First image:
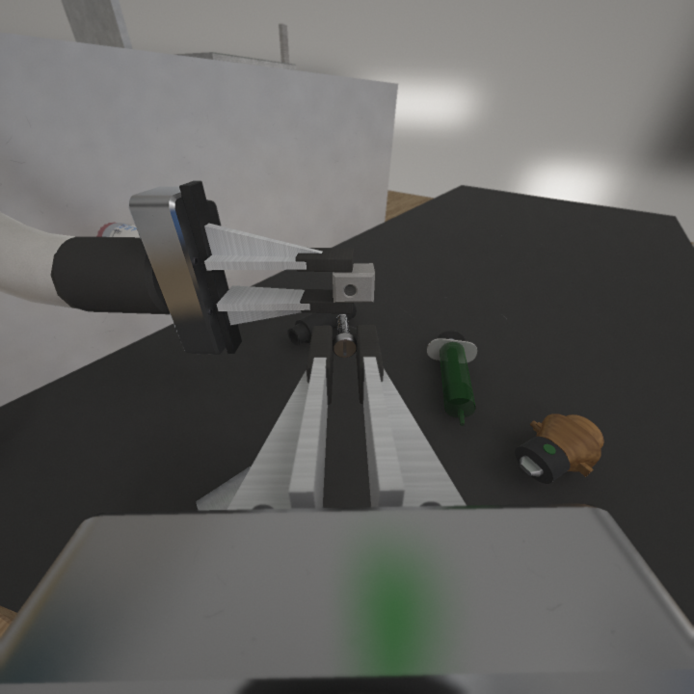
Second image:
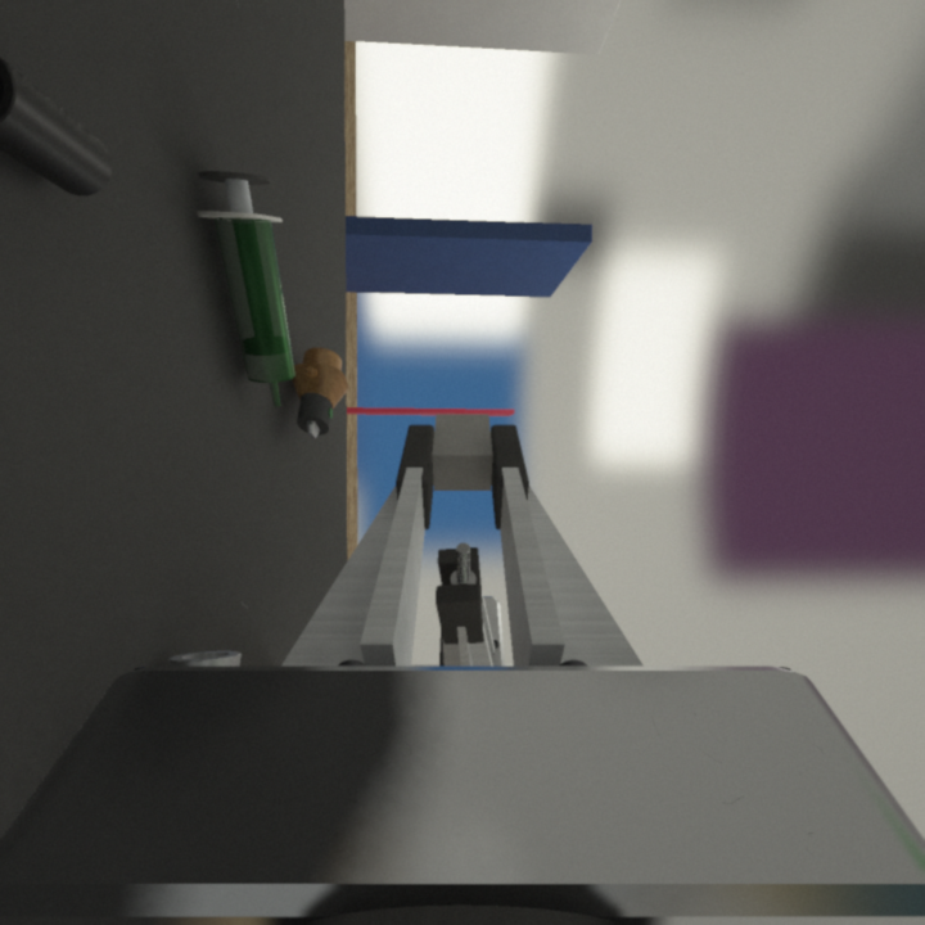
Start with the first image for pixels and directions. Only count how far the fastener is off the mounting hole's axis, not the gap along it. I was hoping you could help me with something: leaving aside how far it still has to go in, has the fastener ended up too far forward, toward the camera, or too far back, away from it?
forward

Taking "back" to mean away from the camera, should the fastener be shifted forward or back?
back

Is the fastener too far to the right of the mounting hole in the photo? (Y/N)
N

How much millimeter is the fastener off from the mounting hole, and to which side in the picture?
4.9 mm to the left

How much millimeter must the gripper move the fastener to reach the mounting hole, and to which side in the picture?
4.9 mm to the right

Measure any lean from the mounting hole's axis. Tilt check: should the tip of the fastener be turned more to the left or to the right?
right

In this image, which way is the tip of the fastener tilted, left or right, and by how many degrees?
Left, 3 degrees

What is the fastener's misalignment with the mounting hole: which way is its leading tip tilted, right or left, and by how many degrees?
Left, 3 degrees
